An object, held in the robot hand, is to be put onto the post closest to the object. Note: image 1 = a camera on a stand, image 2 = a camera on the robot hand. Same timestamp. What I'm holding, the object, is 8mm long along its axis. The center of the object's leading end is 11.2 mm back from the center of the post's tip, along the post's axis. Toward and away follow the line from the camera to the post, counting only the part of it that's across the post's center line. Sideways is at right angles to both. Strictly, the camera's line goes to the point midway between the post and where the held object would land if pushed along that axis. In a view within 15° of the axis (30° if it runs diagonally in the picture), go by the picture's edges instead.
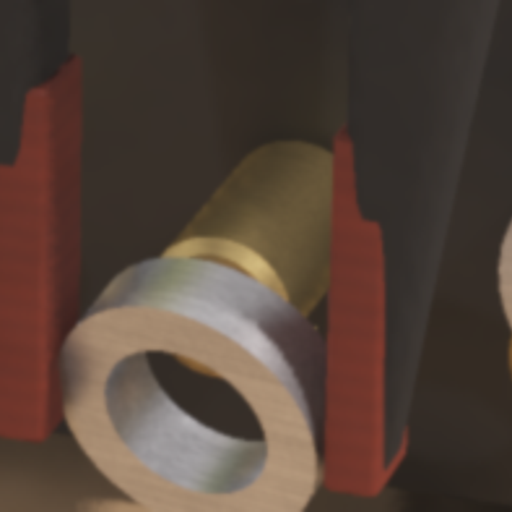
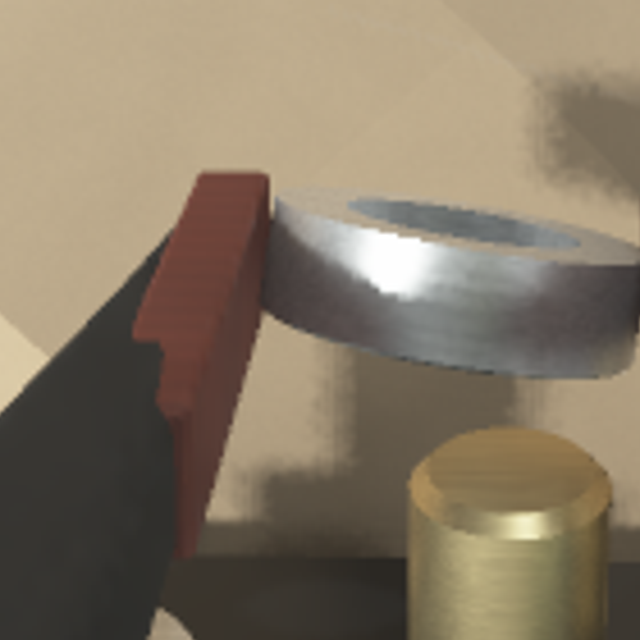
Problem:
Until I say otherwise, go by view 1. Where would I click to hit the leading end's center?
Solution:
(224, 370)

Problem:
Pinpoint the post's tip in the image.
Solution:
(213, 313)

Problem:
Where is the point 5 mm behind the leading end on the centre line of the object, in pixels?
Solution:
(200, 402)

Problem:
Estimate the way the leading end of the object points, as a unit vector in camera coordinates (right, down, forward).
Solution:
[0.36, -0.54, 0.76]

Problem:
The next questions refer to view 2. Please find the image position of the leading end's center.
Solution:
(445, 330)

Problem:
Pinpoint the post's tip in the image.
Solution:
(511, 468)

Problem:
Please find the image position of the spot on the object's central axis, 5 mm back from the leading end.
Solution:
(457, 264)

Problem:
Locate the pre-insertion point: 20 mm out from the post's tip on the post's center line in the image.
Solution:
(517, 222)

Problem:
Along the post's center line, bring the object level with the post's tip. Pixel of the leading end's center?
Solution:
(444, 465)

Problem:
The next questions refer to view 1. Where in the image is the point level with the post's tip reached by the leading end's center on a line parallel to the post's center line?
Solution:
(261, 323)

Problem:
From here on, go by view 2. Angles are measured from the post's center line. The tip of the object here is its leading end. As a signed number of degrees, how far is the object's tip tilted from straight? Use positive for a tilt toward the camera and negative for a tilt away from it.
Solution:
+15.7°

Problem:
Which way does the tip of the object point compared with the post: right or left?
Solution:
Left

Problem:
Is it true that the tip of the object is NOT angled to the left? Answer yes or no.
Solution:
no

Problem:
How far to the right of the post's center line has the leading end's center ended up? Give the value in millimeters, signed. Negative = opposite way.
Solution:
-5.1

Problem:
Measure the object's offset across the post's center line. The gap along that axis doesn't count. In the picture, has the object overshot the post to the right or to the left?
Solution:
It has overshot to the left.

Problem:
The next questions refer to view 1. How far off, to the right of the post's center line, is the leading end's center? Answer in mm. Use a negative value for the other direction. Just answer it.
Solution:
4.4

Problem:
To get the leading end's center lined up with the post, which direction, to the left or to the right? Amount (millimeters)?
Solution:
Left, 4.4 mm

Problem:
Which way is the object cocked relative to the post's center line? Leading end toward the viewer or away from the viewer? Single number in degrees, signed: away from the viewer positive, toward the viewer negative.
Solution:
-17.8
